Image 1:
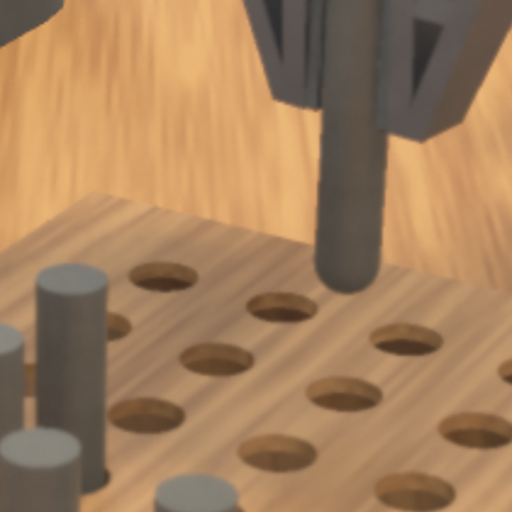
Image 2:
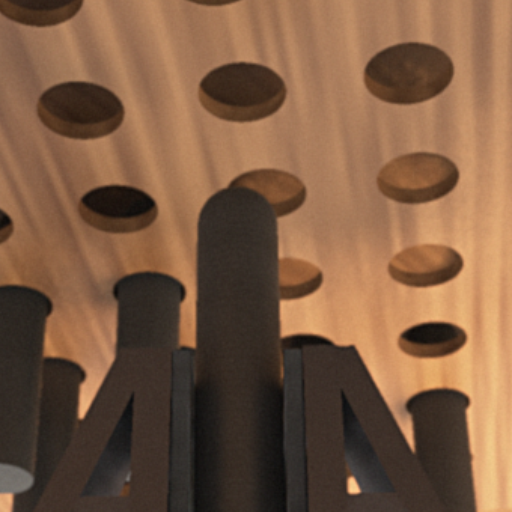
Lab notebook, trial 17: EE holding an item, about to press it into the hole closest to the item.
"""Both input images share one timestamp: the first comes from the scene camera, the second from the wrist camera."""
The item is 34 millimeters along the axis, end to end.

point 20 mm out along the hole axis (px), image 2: (243, 275)
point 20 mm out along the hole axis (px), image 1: (354, 216)

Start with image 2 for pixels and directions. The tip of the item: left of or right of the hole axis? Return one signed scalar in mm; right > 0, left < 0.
-0.5
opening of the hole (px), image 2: (242, 93)
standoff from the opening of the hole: 11.6 mm
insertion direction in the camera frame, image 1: [-0.01, 0.90, 0.44]
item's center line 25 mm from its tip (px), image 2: (239, 455)
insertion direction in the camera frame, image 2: [-0.01, -0.84, 0.55]
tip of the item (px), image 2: (237, 195)
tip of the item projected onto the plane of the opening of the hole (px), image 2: (236, 93)
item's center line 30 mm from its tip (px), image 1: (361, 10)
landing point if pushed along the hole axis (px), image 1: (339, 392)
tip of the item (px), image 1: (345, 291)
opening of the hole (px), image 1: (344, 394)

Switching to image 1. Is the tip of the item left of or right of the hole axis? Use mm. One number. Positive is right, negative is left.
-0.4
